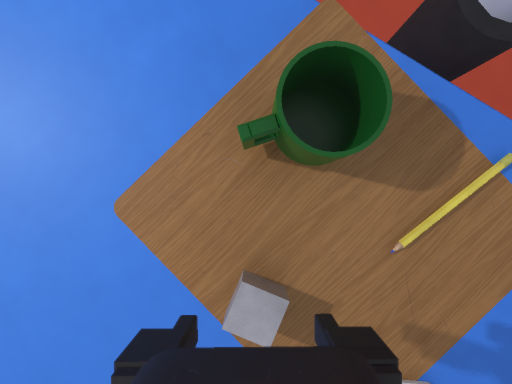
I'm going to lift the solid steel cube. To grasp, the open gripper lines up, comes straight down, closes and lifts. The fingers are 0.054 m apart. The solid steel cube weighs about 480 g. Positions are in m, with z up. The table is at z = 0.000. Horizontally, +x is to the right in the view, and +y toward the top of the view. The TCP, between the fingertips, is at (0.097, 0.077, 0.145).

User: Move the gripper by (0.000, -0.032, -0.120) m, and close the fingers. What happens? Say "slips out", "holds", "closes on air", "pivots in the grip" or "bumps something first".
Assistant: holds

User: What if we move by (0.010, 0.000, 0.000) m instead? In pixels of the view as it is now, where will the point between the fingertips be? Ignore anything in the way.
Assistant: (277, 327)

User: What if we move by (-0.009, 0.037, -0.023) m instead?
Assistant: (238, 240)

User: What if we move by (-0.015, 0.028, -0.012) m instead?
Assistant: (225, 262)

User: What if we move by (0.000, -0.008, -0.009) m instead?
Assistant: (256, 335)

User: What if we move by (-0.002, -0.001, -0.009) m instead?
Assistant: (251, 323)

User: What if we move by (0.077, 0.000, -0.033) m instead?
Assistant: (393, 305)

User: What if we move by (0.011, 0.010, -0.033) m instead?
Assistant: (275, 286)
